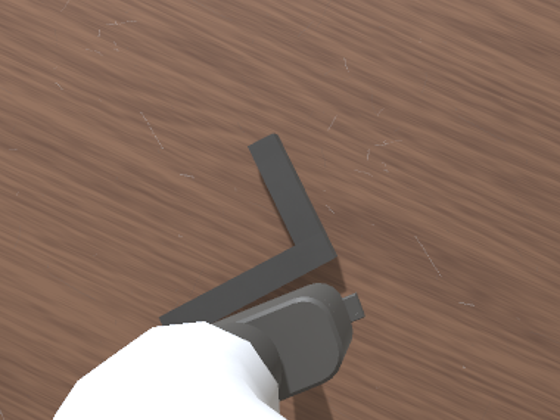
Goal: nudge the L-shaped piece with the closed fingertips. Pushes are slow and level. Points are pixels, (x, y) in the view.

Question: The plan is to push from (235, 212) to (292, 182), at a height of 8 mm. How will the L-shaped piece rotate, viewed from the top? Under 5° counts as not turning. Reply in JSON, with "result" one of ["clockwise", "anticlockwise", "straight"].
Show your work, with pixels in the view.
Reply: In the view, it goes mostly right.
The center of mass is at (264, 248).
The push's line passes above the center of mass.
Pushing right, above the center of mass, turns it clockwise.
Answer: {"result": "clockwise"}
